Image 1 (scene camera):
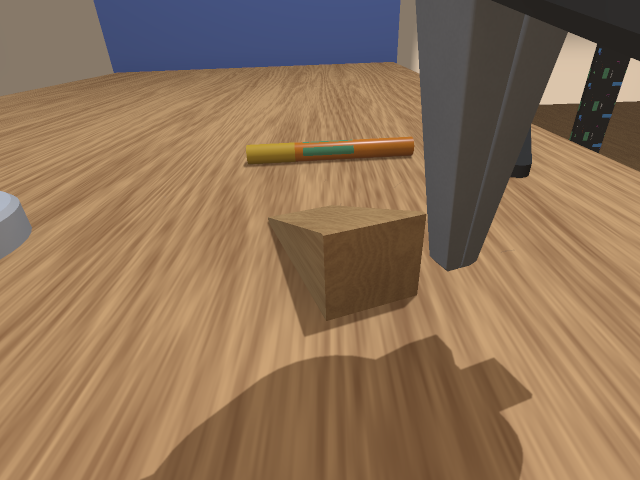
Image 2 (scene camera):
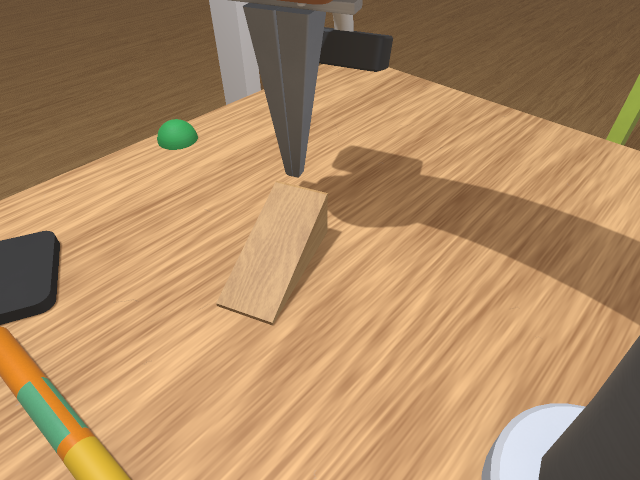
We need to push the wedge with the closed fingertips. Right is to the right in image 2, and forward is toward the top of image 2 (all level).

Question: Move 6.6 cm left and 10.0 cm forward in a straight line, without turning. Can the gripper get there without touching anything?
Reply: Yes
